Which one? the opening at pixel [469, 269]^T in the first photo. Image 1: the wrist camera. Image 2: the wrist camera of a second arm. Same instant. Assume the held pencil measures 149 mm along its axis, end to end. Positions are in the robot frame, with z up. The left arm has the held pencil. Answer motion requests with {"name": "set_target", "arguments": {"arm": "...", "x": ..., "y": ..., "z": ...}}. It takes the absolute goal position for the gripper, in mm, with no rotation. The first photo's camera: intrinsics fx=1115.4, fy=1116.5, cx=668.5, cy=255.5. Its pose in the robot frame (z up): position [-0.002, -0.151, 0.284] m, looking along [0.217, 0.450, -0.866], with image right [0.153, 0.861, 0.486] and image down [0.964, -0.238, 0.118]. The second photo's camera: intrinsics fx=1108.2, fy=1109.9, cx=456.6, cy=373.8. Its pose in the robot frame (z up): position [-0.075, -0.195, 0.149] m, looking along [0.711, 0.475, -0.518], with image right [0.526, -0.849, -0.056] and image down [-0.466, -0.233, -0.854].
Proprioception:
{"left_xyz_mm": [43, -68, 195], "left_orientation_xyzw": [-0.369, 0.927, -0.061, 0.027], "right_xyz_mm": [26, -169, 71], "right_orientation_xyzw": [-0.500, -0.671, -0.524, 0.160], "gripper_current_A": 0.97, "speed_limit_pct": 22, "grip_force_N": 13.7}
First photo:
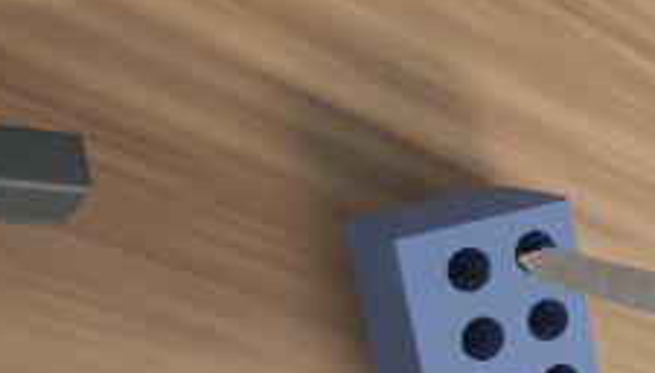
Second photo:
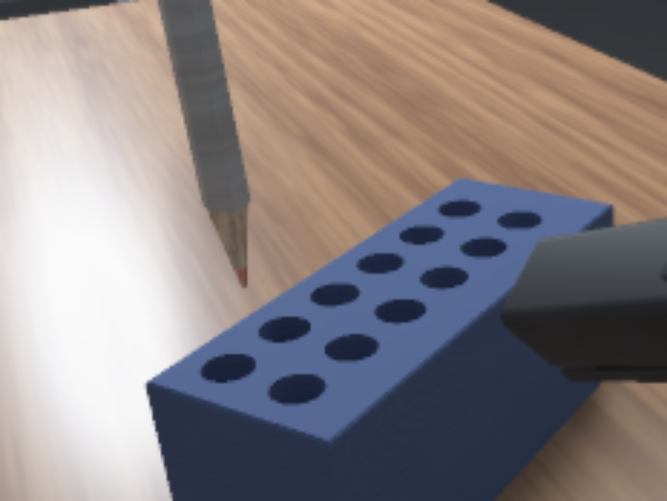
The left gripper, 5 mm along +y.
{"name": "set_target", "arguments": {"arm": "left", "x": 43, "y": -63, "z": 195}}
